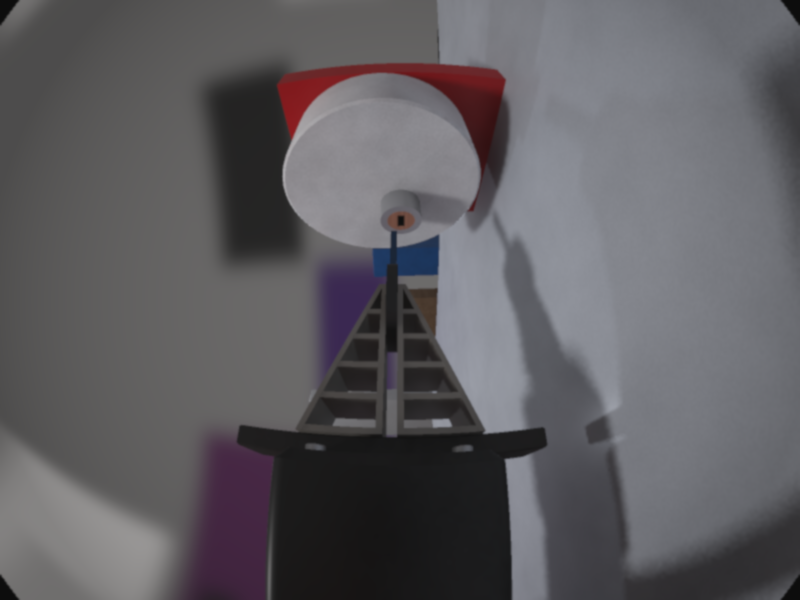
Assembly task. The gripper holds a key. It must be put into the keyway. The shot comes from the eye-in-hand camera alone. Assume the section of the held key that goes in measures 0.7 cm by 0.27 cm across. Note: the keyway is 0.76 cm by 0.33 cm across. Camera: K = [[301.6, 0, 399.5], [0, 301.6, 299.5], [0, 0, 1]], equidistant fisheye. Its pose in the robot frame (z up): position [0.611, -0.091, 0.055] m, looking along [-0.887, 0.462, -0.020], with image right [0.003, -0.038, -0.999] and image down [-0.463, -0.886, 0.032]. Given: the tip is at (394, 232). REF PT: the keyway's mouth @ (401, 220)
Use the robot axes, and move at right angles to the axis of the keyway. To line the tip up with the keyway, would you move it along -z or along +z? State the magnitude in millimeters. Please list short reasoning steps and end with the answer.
Move right ≈ 3.4 mm, along [0.03, 0.00, -1.00]
Move to the far side ≈ 3.2 mm, along [-1.00, 0.00, -0.03]
z: 3.4 × -1.0 + 3.2 × -0.03 = -3.5 mm
Final answer: -z, 3.5 mm
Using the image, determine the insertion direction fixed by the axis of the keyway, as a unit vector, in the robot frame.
[0.00, 1.00, 0.00]
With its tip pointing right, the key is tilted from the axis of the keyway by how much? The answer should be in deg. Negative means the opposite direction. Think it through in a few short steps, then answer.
Tip at (394, 232)
50 mm back along its center line: (392, 329)
If it were straight, that would be at (398, 339)
The difference has a component of 4.8 px left
At about 2.85 px/mm, that's 4.8 / 2.85 = 1.7 mm
Its tail end leans asin(1.7 / 50) = 2° that way, so its tip points right
Final answer: 2
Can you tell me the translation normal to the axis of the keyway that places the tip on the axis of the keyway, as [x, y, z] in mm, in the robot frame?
[-3.1, 0.0, -3.5]
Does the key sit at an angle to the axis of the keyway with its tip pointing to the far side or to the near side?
Far side
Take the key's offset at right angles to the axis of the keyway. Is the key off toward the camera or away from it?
toward
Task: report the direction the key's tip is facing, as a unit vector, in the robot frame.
[-0.16, 0.99, -0.04]
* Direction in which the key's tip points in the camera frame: [0.00, -0.80, 0.60]
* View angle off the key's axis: 40 degrees
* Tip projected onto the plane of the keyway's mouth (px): (393, 216)
